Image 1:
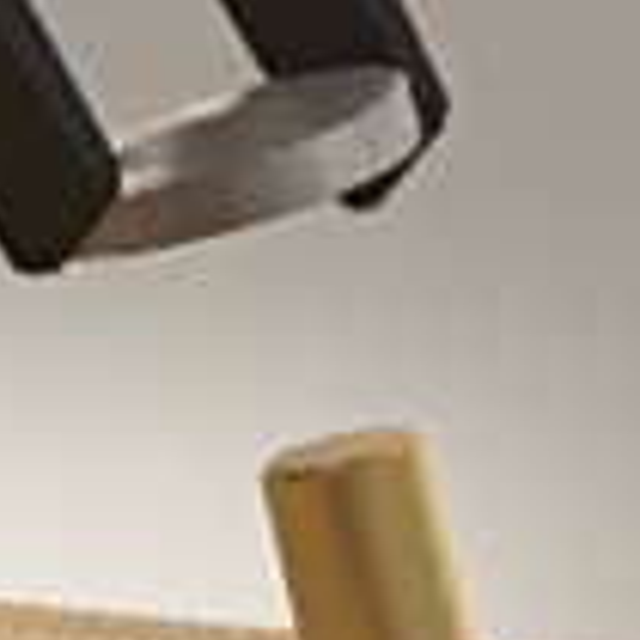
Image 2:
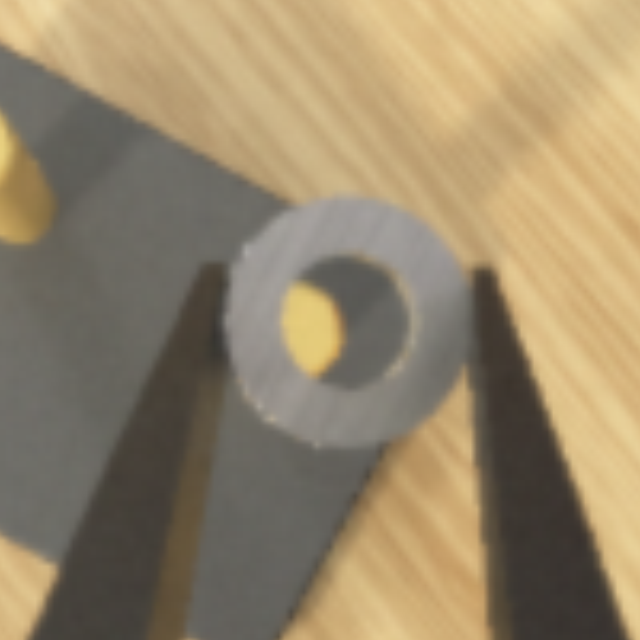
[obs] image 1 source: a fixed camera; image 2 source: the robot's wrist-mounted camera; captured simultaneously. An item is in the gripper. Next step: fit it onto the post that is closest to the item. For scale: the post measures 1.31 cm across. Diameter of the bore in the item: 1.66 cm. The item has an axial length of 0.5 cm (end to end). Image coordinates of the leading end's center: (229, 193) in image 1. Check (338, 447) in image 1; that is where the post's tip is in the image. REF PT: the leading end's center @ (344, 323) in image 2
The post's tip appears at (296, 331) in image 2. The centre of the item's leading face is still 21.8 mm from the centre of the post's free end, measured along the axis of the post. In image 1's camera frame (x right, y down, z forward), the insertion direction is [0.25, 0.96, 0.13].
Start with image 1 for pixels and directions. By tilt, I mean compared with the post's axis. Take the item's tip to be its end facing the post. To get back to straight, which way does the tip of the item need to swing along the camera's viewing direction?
Toward the camera

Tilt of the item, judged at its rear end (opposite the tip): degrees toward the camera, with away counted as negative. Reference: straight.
2.8°

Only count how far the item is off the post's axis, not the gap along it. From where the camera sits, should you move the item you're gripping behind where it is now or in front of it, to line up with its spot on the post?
Behind

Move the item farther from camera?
Yes

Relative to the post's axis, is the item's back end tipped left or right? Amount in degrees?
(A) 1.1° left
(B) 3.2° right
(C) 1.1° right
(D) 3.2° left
D

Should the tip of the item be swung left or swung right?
It should be swung left.

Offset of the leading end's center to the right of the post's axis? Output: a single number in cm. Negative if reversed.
-0.4

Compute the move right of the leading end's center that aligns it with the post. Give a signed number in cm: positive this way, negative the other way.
0.4
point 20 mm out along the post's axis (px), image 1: (279, 199)
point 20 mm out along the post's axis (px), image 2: (307, 322)
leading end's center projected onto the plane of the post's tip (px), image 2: (328, 332)
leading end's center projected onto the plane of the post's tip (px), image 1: (295, 464)
